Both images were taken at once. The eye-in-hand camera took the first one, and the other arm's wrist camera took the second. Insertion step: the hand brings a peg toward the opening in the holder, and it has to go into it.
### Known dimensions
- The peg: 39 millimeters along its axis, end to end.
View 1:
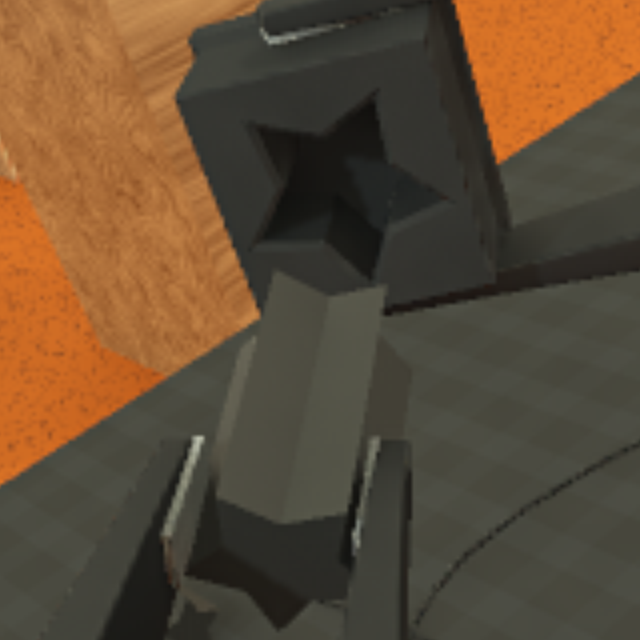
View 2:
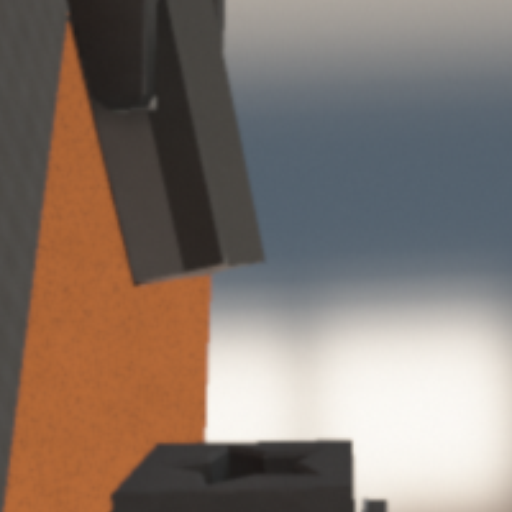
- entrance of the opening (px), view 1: (340, 195)
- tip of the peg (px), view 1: (328, 337)
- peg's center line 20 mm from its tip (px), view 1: (305, 446)
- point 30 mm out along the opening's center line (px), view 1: (313, 295)
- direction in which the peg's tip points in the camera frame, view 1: [0.04, -0.73, 0.68]
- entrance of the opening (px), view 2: (244, 462)
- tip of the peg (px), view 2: (194, 274)
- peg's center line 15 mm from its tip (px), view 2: (170, 170)
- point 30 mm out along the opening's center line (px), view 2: (231, 273)
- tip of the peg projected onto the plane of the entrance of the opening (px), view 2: (209, 463)
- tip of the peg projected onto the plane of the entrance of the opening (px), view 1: (353, 233)
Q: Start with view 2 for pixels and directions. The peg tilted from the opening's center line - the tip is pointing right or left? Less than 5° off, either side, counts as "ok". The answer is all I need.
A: right
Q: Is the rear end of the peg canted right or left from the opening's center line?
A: left
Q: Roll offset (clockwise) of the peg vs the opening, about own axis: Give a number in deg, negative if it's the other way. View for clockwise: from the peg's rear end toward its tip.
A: 21.9
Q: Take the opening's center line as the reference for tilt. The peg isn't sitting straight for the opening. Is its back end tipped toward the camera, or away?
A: Away
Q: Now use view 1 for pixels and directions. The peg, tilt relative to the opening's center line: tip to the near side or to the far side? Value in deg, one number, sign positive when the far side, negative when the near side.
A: -9.8
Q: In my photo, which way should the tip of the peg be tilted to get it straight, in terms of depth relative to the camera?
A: Away from the camera
